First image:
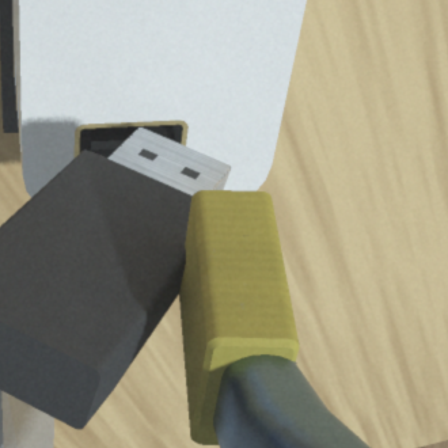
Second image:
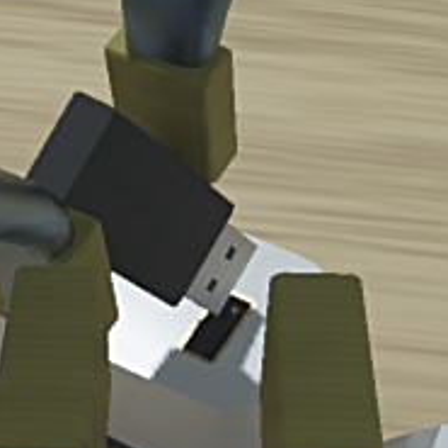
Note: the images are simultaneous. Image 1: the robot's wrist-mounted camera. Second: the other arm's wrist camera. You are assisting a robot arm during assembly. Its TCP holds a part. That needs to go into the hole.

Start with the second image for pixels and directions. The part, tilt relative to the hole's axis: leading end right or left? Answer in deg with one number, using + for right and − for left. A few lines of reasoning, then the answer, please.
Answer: Leading end at (227, 275)
30 mm back along its center line: (122, 201)
If it were straight, that would be at (228, 119)
The difference has a component of 105.7 px left
At about 7.84 px/mm, that's 105.7 / 7.84 = 13.5 mm
Its rear end leans asin(13.5 / 30) = 27° that way, so its leading end points right
So: +27

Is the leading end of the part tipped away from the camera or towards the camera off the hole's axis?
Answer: away

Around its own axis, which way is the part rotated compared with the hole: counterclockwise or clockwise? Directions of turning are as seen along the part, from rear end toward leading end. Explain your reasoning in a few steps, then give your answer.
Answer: Across its leading end, its midline runs from (206, 310) to (247, 240)
Matched to the hole, that would run from (212, 313) to (242, 238)
So it's rolled about 10° clockwise
So: clockwise

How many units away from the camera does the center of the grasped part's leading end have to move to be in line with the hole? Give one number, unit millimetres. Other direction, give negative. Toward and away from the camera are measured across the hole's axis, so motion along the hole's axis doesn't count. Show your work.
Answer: The second image: leading end at (227, 275), hole at (217, 325)
The first image: leading end at (180, 161), hole at (130, 142)
Let g be the gap along the axis, d the offset away from the second image's camera, and s the offset to the right in the second image
s ≈ 1.4 mm
In the second image it looks 7.3 mm out along the axis: 0.63 g + 0.78 d - 0.01 s = 7.3
In the first image it looks 3.4 mm out along the axis: 0.65 g - 0.22 d + 0.73 s = 3.4
Solving: g = 5.4 mm, d = 5.0 mm
So: -5.0

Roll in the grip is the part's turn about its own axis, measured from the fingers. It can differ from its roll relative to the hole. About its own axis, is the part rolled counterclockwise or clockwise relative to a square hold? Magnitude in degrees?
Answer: clockwise, 13 degrees
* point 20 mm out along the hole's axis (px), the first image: (154, 259)
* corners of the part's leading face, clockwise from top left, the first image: (139, 125), (232, 165), (221, 197), (130, 157)
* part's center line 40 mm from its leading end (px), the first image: (27, 337)
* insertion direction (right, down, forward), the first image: [-0.08, -0.70, 0.71]
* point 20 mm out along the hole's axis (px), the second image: (217, 231)
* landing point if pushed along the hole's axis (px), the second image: (227, 299)
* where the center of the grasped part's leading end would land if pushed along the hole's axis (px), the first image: (173, 133)

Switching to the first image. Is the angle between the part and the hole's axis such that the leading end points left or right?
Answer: right

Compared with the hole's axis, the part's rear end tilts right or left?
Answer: left
